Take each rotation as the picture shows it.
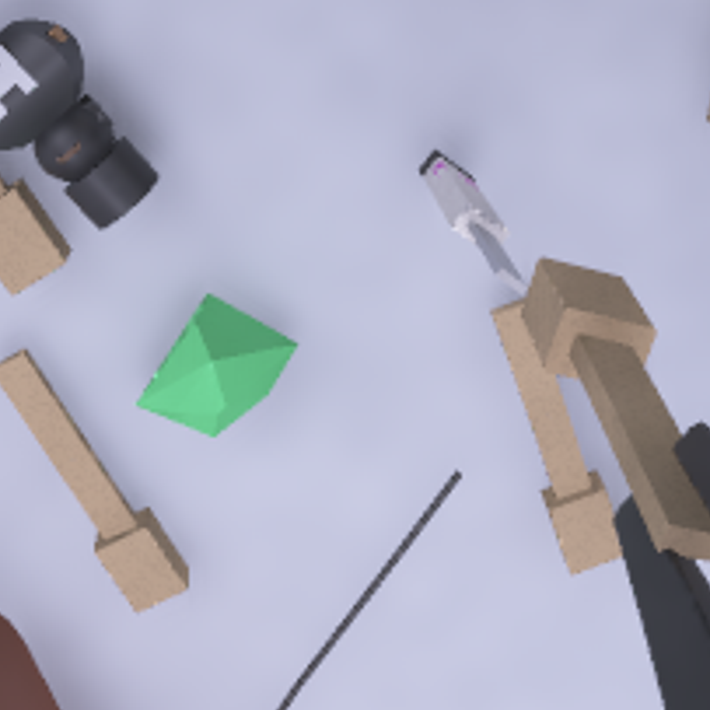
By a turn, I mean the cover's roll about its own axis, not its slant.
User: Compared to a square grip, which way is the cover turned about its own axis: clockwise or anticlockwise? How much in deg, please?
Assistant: anticlockwise, 23°
